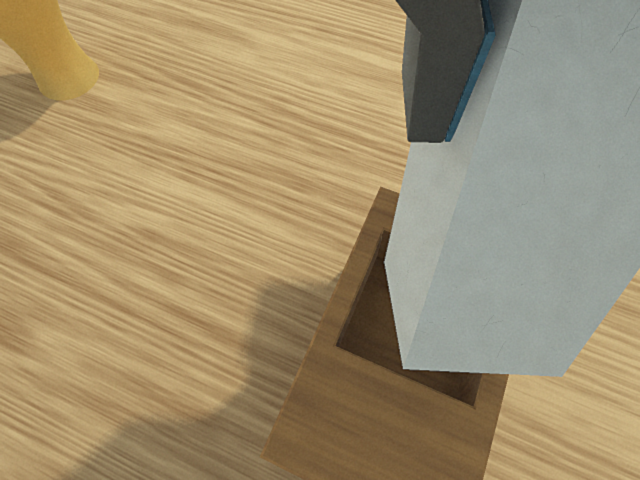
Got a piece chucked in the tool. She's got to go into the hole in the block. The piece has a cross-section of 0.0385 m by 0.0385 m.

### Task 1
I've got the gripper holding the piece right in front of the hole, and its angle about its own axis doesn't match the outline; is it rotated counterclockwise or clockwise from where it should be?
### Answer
It's rotated 23° counterclockwise from where it should be.

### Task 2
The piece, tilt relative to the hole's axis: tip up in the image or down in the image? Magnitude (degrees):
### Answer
Down, 27 deg

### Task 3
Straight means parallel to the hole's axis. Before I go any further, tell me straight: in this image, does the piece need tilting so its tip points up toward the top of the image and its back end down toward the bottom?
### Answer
Yes

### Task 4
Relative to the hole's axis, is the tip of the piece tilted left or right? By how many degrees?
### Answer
Left, 5 deg

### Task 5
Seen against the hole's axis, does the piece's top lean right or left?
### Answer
Right

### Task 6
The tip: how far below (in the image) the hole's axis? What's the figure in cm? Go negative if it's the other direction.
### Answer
0.5

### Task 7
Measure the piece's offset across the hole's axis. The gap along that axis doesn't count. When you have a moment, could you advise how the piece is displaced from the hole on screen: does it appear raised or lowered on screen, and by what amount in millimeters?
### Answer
Lowered, 5 mm

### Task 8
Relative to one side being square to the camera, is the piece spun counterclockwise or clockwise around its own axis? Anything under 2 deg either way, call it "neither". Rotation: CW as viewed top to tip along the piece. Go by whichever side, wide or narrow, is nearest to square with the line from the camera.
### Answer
Counterclockwise
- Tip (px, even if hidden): x=461, y=315
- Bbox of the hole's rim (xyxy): [335, 229, 509, 406]
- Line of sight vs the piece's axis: 47 deg
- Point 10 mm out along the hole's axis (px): x=432, y=300
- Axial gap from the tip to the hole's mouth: 1.1 cm
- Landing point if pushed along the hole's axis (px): x=450, y=325
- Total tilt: 28 deg
